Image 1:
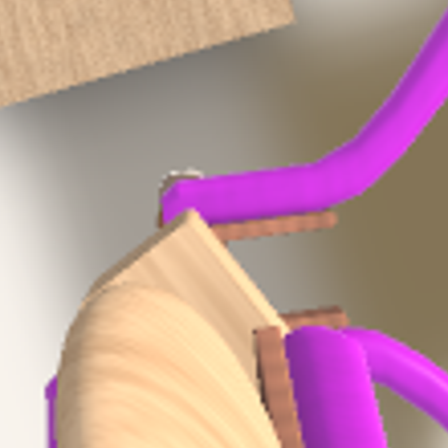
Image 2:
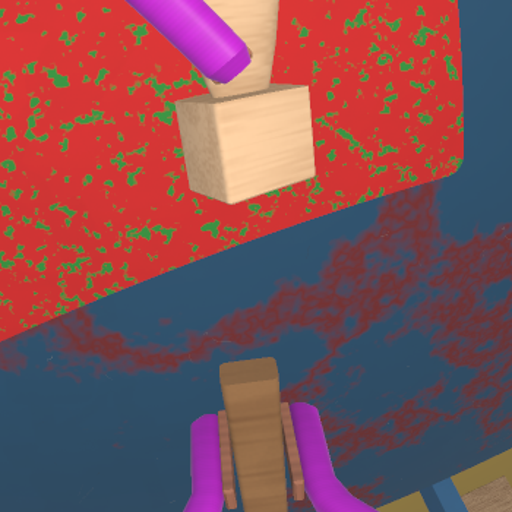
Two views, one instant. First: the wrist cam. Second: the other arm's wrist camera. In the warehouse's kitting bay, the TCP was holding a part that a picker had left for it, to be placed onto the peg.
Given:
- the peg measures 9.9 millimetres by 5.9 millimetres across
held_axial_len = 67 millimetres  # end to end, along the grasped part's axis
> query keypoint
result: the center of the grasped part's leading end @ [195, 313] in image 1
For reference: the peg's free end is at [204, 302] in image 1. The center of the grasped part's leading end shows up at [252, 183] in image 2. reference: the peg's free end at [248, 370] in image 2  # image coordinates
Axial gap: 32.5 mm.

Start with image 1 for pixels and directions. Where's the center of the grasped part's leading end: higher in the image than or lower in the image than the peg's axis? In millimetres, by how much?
3.7 mm higher

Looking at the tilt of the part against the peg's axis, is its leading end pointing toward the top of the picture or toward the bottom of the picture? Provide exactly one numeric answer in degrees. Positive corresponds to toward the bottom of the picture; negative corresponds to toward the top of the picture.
-1

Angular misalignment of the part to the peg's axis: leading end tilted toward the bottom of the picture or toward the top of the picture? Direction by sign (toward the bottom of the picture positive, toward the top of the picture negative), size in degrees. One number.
-1

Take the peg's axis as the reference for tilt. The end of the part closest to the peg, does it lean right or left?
It leans right.

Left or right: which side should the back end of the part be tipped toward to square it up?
Right

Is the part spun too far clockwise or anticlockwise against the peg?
anticlockwise

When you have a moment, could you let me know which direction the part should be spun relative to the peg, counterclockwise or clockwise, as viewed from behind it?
Clockwise

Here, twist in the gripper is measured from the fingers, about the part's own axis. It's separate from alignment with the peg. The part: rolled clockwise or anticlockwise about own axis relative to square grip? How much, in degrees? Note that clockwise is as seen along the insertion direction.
31° anticlockwise

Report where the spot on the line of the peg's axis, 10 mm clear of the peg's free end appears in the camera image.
[207, 316]

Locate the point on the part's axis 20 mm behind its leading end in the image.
[191, 363]

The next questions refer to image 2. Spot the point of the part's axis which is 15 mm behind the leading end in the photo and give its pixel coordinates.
[239, 75]

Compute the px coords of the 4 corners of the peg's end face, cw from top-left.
[218, 363], [274, 356], [279, 378], [220, 386]

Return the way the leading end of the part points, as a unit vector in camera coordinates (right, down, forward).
[0.12, 0.79, 0.60]

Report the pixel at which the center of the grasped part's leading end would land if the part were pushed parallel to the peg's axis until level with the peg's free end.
[269, 363]

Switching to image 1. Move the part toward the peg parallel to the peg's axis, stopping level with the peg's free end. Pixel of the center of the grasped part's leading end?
[188, 268]
